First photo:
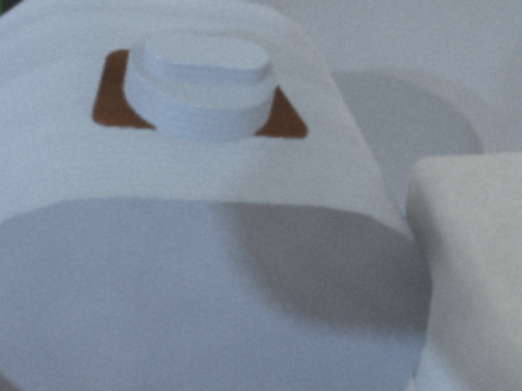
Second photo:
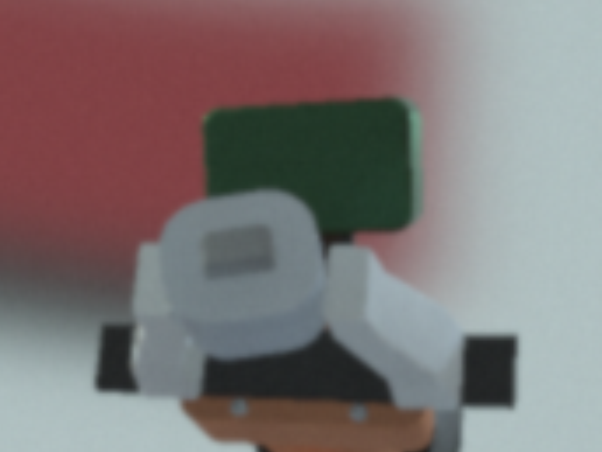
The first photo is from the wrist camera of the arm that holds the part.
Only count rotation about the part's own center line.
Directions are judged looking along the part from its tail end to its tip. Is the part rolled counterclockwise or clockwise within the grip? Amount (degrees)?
12° clockwise
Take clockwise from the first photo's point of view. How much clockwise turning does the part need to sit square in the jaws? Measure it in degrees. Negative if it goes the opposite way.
-12
